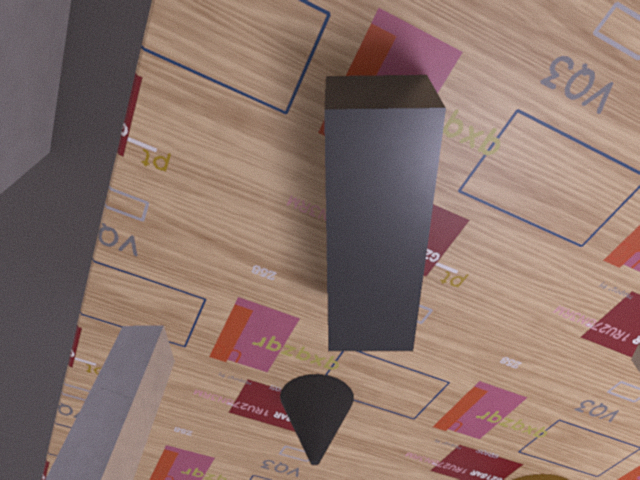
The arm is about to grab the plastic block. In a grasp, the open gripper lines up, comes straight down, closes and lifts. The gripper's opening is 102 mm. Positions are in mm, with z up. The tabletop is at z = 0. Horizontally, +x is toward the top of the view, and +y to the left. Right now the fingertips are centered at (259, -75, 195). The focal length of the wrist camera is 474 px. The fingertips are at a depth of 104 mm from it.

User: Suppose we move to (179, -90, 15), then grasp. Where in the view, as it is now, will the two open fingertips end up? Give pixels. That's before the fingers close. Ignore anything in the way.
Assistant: (298, 216) and (461, 213)

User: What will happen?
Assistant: It's held firmly, and lifts cleanly.

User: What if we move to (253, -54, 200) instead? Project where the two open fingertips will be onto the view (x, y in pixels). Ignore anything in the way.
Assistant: (78, 375) and (541, 374)

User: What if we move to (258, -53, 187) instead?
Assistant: (91, 317) and (522, 314)
